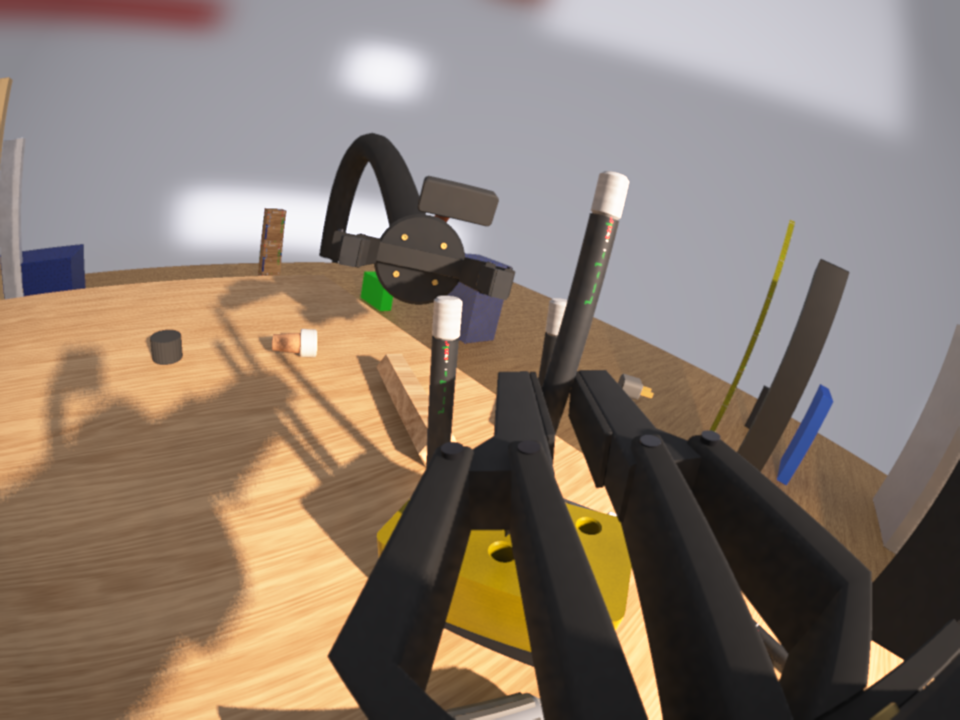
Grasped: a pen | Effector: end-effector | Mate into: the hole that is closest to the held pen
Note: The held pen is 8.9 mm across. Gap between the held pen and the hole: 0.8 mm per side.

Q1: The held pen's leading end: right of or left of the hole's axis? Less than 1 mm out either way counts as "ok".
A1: ok
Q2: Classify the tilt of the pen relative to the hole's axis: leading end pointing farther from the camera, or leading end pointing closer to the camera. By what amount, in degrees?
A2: closer, 1.7 deg
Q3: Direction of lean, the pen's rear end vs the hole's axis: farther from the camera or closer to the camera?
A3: farther
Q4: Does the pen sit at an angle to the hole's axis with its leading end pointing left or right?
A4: left
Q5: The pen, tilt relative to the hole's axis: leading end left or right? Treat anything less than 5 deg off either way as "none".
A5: left
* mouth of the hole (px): (503, 551)
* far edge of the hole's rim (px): (505, 542)
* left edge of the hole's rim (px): (490, 549)
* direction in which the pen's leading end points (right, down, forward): [-0.22, 0.92, 0.32]
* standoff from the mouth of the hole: 9.7 mm
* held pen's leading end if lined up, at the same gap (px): (506, 535)
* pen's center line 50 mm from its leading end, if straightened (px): (525, 424)
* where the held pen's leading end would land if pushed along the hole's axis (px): (502, 552)
